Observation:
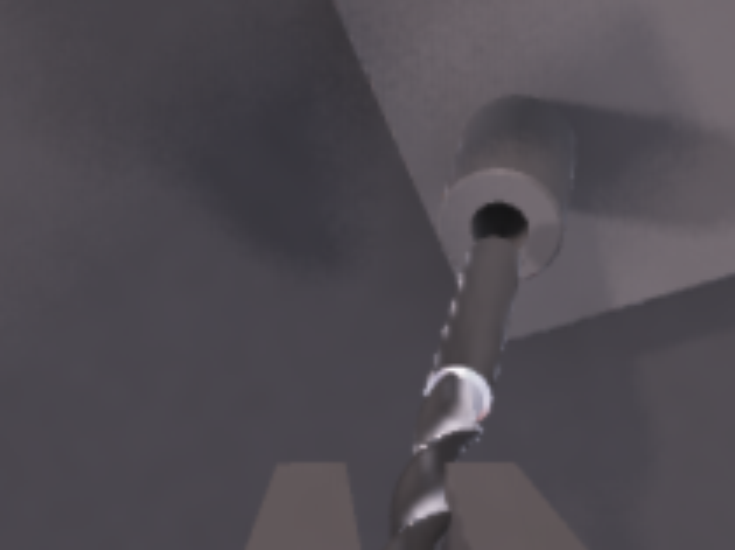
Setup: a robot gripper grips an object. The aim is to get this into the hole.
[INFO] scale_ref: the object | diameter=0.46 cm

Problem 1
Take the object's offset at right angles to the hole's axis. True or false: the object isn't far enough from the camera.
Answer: False
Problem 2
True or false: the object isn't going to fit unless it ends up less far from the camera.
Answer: True
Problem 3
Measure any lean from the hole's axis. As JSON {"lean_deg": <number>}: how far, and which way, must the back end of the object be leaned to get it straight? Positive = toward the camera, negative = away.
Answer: {"lean_deg": -3.9}
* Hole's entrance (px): [499, 228]
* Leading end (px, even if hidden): [495, 260]
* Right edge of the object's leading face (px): [516, 265]
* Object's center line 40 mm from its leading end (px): [436, 477]
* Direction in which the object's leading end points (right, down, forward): [0.28, -0.31, 0.91]
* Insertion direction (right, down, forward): [0.28, -0.38, 0.88]
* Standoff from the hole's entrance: 0.005 m
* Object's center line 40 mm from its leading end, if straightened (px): [436, 515]
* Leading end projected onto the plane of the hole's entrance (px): [500, 238]
